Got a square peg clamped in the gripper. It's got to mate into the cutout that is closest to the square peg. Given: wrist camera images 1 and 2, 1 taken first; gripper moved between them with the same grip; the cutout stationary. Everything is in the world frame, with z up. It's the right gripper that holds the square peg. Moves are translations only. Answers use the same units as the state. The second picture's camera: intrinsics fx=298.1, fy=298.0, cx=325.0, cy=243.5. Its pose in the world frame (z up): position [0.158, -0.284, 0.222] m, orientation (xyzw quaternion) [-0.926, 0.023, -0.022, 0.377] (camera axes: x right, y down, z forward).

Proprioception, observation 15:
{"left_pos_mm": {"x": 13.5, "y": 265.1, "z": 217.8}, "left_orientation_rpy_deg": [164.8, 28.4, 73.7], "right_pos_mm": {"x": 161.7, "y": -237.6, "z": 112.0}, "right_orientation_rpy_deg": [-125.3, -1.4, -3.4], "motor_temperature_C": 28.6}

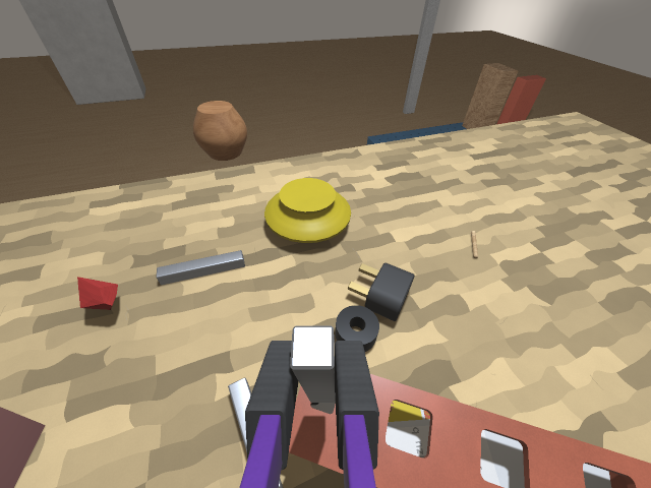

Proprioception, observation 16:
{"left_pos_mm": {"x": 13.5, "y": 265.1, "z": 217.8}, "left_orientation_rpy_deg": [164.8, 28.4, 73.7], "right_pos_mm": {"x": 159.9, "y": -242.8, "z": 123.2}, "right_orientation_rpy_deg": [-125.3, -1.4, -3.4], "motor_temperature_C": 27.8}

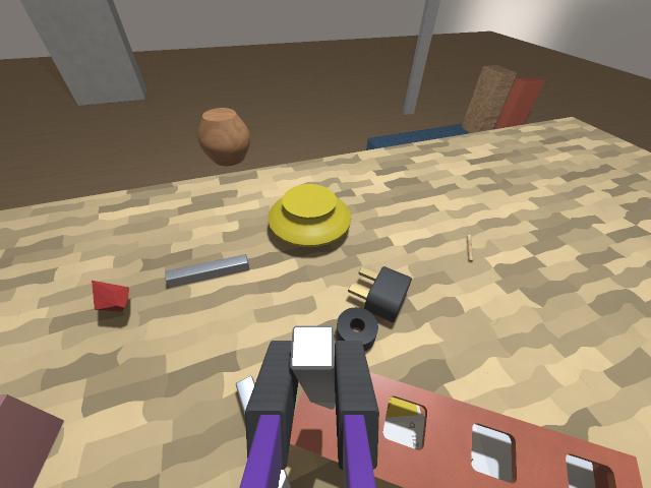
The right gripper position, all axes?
{"x": 159.9, "y": -242.8, "z": 123.2}

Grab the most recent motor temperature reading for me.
27.8 C

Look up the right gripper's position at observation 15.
{"x": 161.7, "y": -237.6, "z": 112.0}
